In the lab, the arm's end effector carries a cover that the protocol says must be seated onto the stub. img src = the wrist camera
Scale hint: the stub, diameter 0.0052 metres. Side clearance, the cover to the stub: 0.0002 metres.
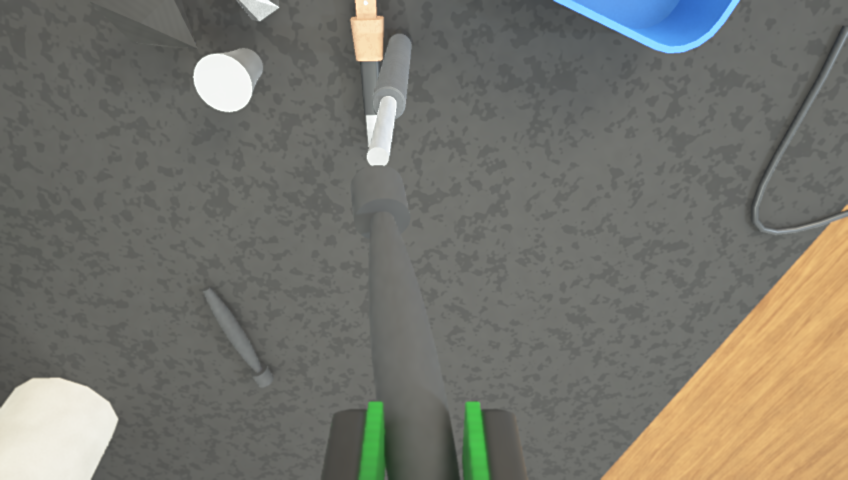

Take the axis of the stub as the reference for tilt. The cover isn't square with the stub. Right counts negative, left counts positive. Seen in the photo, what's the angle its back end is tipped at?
-12.1°
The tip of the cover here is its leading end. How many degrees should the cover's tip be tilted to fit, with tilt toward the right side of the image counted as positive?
12.1°
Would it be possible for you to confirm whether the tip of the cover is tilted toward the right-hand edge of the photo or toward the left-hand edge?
It is tilted toward the left-hand edge.
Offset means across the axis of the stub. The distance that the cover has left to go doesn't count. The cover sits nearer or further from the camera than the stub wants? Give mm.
Further, 1.6 mm.
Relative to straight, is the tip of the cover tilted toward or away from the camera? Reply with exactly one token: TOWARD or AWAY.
TOWARD
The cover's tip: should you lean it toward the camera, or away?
away
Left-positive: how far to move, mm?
0.9 mm
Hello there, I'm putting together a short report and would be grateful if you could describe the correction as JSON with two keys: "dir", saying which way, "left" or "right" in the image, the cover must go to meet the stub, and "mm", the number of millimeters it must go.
{"dir": "left", "mm": 0.9}
